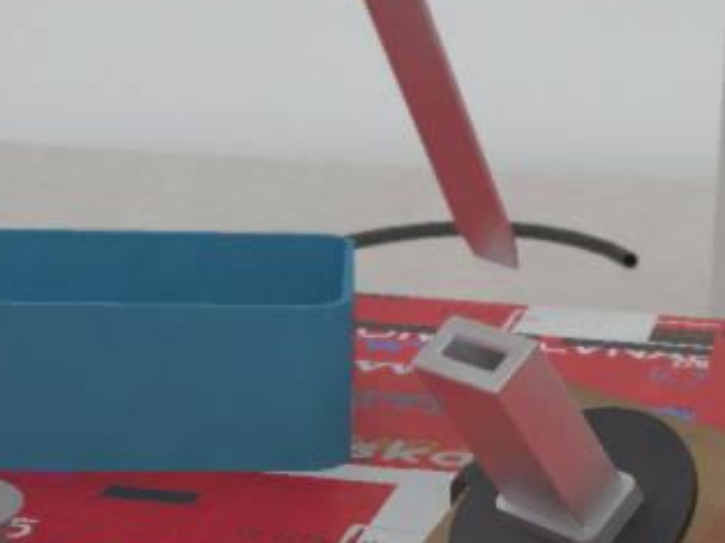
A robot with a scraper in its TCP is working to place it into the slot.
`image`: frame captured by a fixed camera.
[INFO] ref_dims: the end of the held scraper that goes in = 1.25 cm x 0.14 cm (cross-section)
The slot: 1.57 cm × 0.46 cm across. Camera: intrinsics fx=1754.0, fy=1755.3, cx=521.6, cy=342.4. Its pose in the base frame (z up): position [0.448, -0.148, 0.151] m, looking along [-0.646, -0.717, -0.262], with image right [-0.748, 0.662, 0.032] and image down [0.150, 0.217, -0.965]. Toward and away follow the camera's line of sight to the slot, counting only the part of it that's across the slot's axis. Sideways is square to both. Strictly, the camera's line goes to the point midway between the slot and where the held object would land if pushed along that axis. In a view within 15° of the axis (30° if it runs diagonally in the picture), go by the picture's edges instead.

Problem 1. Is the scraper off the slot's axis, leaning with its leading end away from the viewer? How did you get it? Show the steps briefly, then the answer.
If it were straight, the scraper would be seen about 55° from end-on
It's seen about 43° from end-on
Its back end leans 55 - 43 = 12° toward the viewer, so its leading end points away from the viewer
Final answer: yes

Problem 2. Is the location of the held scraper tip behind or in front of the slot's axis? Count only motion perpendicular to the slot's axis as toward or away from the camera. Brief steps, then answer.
Leading end at (497, 262), slot at (472, 352)
Gap along the axis ≈ 13.5 mm
Pushed straight in, it lands at (526, 310)
Its miss has a component of 5.5 px away from the viewer
Scale that way ≈ 3.15 px/mm
Offset = 5.5 / 3.15 = 1.7 mm
Final answer: behind

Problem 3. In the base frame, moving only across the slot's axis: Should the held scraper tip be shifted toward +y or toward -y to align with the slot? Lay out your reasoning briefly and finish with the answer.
Move to the right ≈ -13.2 mm, along [-0.72, 0.44, 0.54]
Move away from the viewer ≈ -1.8 mm, along [-0.34, -0.90, 0.28]
y: -13.2 × 0.44 + -1.8 × -0.9 = -4.2 mm
Final answer: -y

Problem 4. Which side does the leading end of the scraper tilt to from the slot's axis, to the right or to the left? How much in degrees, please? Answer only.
7 deg left

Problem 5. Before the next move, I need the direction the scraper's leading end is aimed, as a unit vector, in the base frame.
[-0.58, -0.26, -0.77]

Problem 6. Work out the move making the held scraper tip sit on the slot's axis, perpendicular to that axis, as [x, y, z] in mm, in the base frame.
[10.0, -4.2, -7.6]

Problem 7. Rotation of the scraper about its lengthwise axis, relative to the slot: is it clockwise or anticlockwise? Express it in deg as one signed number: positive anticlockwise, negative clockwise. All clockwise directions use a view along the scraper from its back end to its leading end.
6

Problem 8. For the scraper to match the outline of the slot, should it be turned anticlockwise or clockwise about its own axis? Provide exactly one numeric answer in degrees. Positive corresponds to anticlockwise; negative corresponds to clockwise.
-6
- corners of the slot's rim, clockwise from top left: (452, 334), (507, 352), (492, 369), (438, 351)
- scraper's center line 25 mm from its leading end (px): (461, 172)
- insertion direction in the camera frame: [0.42, 0.67, 0.62]
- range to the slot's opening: 33.8 cm
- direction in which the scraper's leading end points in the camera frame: [0.24, 0.60, 0.76]
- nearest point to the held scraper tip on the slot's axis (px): (440, 304)
